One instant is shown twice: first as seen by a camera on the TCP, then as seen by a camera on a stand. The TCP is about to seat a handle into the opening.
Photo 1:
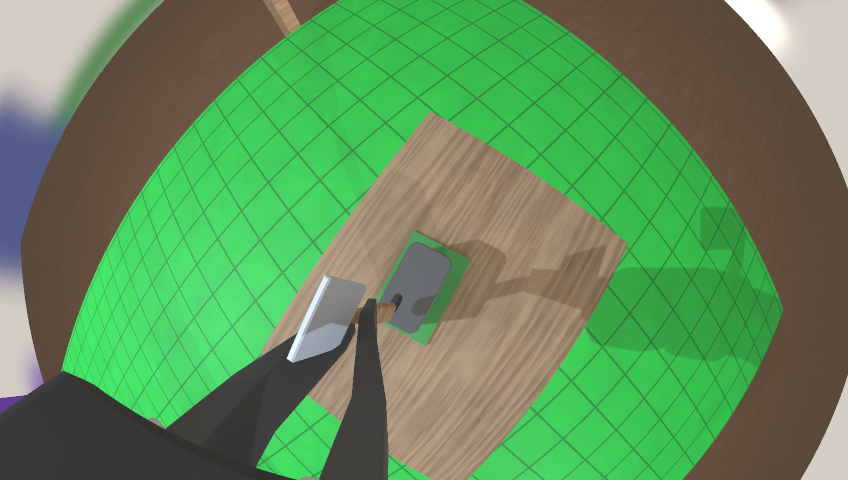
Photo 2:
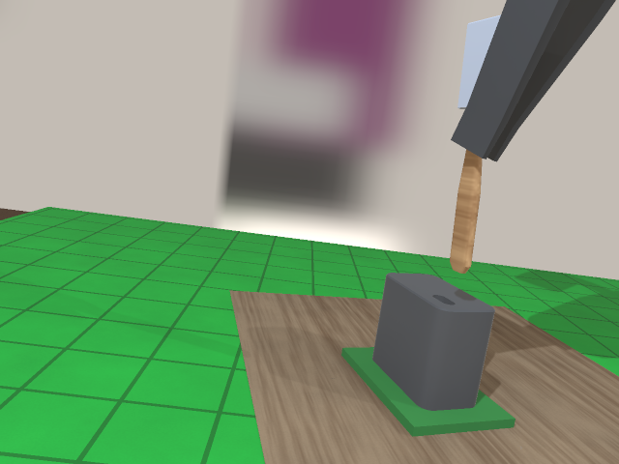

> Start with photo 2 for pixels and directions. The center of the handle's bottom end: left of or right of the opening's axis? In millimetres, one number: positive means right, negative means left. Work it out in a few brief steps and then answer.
Leading end at (459, 271), opening at (443, 299)
Gap along the axis ≈ 16.7 mm
Pushed straight in, it lands at (452, 303)
Its miss has a component of 9.7 px right
Scale that way ≈ 2.05 px/mm
Offset = 9.7 / 2.05 = 4.7 mm
Answer: 4.7
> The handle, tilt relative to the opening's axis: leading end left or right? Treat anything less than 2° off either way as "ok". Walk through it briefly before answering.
Leading end at (459, 271)
50 mm back along its center line: (471, 170)
If it were straight, that would be at (478, 171)
The difference has a component of 6.7 px left
At about 2.18 px/mm, that's 6.7 / 2.18 = 3.1 mm
Its rear end leans asin(3.1 / 50) = 4° that way, so its leading end points right
Answer: Right
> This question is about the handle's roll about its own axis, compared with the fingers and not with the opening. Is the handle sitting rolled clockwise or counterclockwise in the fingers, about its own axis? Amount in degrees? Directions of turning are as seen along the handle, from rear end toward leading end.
Clockwise, 24°
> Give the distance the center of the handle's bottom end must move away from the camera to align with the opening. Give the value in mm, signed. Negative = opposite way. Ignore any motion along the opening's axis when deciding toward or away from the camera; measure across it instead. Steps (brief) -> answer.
Leading end at (459, 271), opening at (443, 299)
Gap along the axis ≈ 16.7 mm
Pushed straight in, it lands at (452, 303)
Its miss has a component of 1.5 px toward the camera
Scale that way ≈ 0.53 px/mm
Offset = 1.5 / 0.53 = 2.8 mm
Answer: 2.8
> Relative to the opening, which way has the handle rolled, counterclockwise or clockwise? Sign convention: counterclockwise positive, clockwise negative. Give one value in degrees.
2
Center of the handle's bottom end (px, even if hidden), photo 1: (390, 312)
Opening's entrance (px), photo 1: (395, 303)
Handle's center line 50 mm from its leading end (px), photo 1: (369, 314)
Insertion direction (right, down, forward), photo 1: [0.06, 0.16, 0.99]
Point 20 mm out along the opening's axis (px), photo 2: (450, 262)
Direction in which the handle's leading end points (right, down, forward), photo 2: [-0.07, 0.98, 0.19]
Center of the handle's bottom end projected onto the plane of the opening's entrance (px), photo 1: (394, 310)
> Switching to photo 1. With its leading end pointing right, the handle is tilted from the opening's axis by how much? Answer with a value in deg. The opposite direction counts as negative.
2
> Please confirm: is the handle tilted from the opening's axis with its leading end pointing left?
No
